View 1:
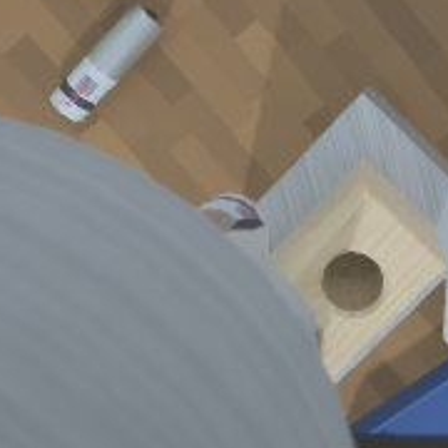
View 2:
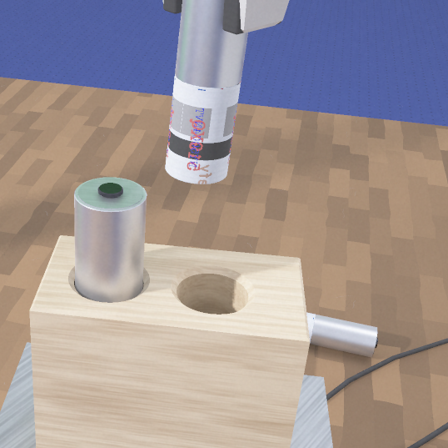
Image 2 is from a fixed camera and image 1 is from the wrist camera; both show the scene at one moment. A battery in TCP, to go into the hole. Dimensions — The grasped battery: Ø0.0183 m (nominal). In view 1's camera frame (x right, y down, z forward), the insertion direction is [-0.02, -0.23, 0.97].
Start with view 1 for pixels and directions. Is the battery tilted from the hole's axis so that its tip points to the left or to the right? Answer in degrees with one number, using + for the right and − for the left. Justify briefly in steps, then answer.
Tip at (232, 226)
10 mm back along its center line: (225, 232)
If it were straight, that would be at (225, 234)
The difference has a component of 0.6 px to the right
At about 3.84 px/mm, that's 0.6 / 3.84 = 0.2 mm
Its rear end leans asin(0.2 / 10) = 1° that way, so its tip points to the left
Answer: -1
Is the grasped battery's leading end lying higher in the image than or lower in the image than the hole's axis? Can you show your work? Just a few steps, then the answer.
Tip at (232, 226), hole at (352, 283)
Gap along the axis ≈ 15.4 mm
Pushed straight in, it lands at (242, 215)
Its miss has a component of 68.5 px toward the top of the picture
Scale that way ≈ 3.28 px/mm
Offset = 68.5 / 3.28 = 20.9 mm
Answer: higher
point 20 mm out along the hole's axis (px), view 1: (349, 303)
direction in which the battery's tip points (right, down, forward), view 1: [-0.03, -0.19, 0.98]
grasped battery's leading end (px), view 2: (196, 171)
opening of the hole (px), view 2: (212, 288)
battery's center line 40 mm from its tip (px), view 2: (212, 37)
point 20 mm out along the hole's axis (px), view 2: (219, 223)
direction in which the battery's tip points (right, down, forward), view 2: [-0.04, 0.87, 0.50]
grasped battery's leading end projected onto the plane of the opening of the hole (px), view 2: (192, 216)
